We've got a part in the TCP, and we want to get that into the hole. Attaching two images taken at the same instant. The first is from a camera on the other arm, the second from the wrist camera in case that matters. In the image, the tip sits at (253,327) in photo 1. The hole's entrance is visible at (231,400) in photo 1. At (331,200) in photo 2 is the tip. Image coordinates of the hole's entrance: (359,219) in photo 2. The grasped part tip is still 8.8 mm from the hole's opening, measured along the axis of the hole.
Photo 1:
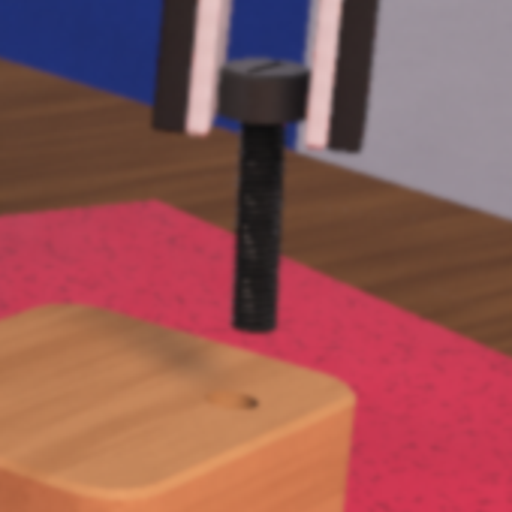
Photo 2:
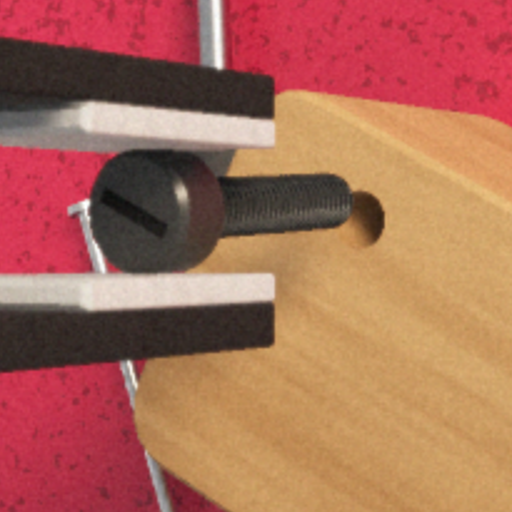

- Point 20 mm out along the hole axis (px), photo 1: (250,213)
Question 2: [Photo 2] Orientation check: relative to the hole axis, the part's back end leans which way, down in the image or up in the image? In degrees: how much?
Down, 3.1 deg
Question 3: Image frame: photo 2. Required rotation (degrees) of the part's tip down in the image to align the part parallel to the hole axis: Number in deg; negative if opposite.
3.1
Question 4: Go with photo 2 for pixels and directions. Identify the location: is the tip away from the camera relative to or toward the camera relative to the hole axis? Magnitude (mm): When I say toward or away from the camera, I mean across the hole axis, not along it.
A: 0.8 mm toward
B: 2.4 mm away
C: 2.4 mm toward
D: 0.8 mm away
C
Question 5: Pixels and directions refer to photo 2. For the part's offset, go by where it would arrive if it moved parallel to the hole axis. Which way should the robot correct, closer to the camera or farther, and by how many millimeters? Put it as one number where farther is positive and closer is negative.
+2.4 mm
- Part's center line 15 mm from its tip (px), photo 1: (260,183)
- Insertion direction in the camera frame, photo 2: [0.42, 0.00, 0.91]
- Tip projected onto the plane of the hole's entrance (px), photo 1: (245,410)
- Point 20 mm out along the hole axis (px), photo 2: (234,217)
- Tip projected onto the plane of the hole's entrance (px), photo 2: (382,202)
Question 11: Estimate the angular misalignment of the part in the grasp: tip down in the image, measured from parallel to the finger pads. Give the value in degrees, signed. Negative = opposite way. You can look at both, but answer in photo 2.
-3.1
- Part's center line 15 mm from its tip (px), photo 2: (229,207)
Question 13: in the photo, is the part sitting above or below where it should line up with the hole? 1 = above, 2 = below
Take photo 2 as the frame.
1
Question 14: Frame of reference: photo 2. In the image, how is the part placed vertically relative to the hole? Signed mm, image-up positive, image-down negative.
+1.7 mm
